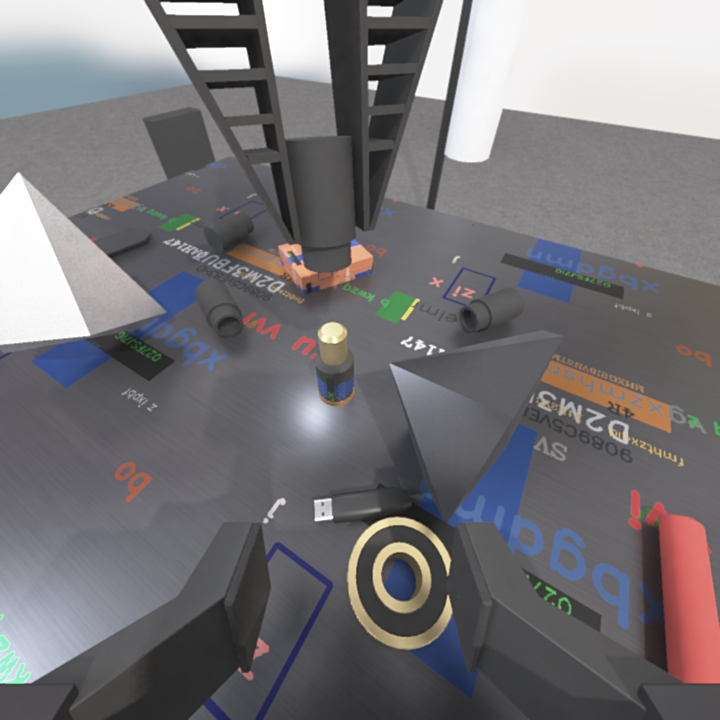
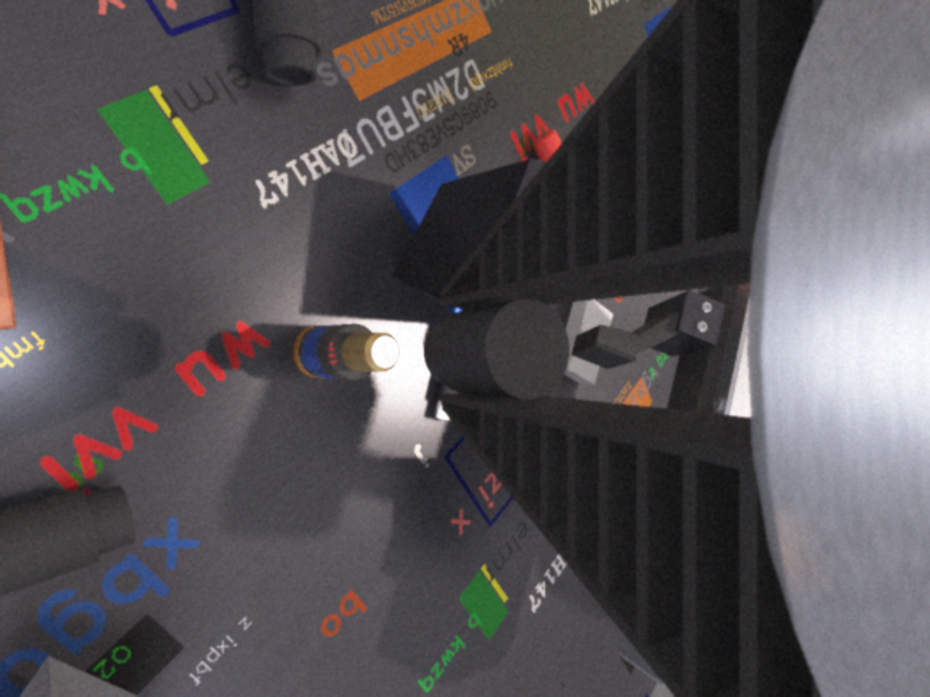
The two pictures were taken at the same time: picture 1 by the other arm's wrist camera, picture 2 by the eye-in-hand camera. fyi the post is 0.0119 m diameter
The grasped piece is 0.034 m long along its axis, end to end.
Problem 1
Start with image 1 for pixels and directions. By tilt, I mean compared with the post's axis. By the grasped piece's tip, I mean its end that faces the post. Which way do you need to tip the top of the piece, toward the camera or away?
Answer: toward
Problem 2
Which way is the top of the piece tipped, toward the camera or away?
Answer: away
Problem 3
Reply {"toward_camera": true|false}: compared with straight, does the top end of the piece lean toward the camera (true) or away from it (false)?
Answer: {"toward_camera": false}
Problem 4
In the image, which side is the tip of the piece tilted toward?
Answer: Right
